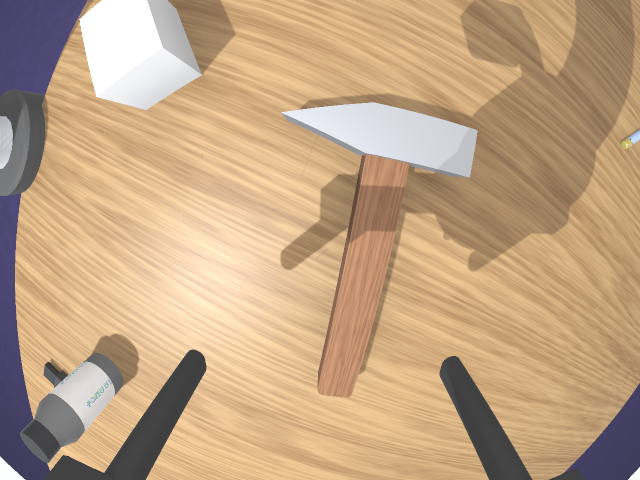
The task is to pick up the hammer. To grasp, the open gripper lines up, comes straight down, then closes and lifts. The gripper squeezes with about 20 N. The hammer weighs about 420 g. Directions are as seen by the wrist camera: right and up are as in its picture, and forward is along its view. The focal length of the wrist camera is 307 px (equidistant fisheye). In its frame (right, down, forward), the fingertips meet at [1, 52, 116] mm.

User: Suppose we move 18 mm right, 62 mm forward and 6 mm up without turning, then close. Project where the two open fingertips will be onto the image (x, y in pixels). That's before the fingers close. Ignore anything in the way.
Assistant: [269, 315] and [430, 317]

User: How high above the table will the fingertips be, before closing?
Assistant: 7 mm

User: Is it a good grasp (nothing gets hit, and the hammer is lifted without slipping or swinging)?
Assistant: No

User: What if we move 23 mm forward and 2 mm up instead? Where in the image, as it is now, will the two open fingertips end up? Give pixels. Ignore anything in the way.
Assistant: [222, 341] and [423, 346]

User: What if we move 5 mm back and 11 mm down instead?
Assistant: [205, 389] and [440, 395]

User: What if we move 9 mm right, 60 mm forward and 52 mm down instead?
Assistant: [259, 399] and [410, 401]

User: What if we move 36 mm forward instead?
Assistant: [230, 336] and [414, 340]

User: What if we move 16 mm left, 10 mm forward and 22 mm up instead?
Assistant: [178, 303] and [400, 312]

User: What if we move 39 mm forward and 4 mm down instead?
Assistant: [232, 341] and [412, 346]

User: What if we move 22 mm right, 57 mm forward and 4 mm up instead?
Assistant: [276, 321] and [439, 321]
